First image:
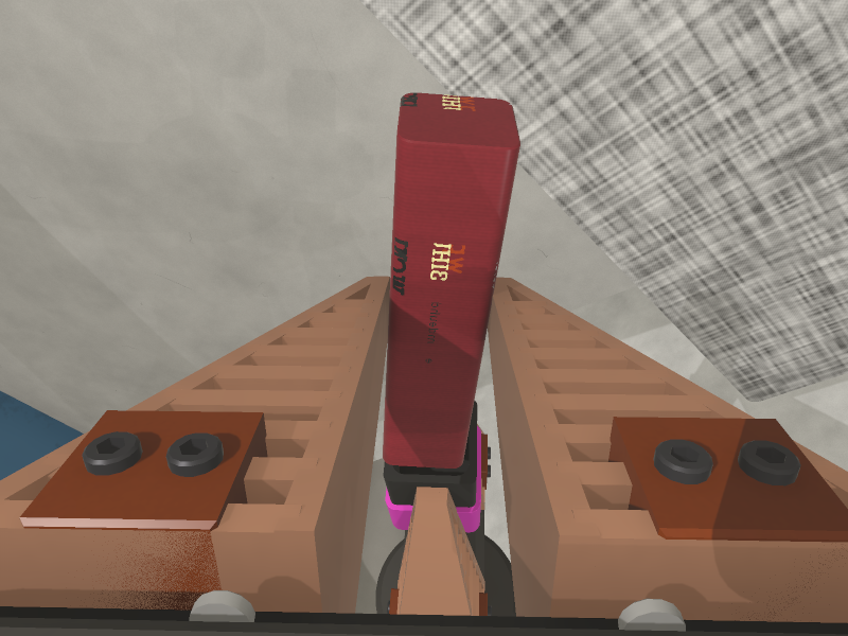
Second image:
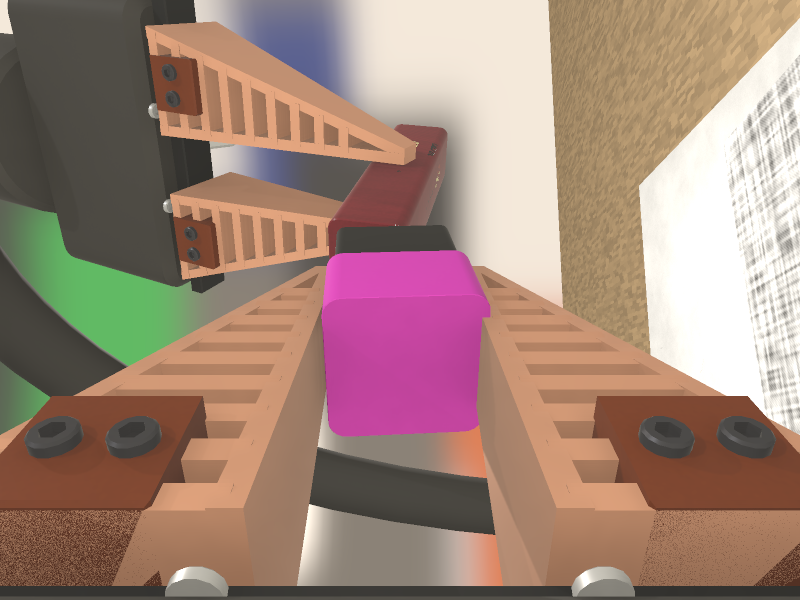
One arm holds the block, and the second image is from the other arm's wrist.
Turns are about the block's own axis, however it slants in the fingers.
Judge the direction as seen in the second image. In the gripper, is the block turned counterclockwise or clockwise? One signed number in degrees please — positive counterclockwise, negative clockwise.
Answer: 0
